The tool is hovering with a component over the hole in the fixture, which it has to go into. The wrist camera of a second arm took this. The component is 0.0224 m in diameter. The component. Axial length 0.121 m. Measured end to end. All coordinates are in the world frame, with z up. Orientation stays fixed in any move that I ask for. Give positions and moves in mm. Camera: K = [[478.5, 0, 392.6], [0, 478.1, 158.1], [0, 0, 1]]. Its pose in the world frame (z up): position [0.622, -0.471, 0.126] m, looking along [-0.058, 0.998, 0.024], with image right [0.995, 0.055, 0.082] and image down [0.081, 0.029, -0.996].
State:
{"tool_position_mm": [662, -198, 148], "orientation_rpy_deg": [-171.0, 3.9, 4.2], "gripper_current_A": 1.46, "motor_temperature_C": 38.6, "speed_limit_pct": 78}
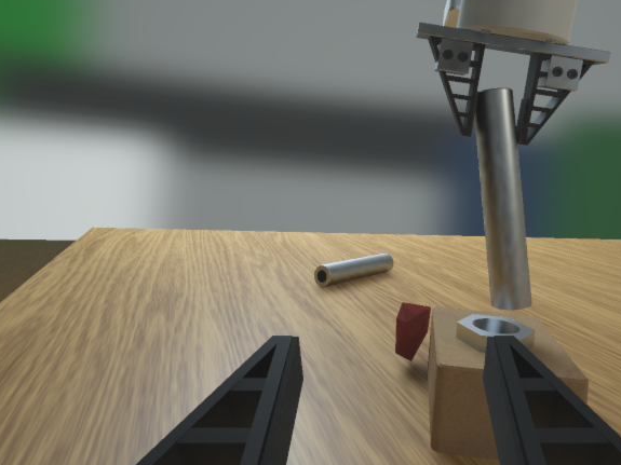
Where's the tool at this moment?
[662, -198, 148]
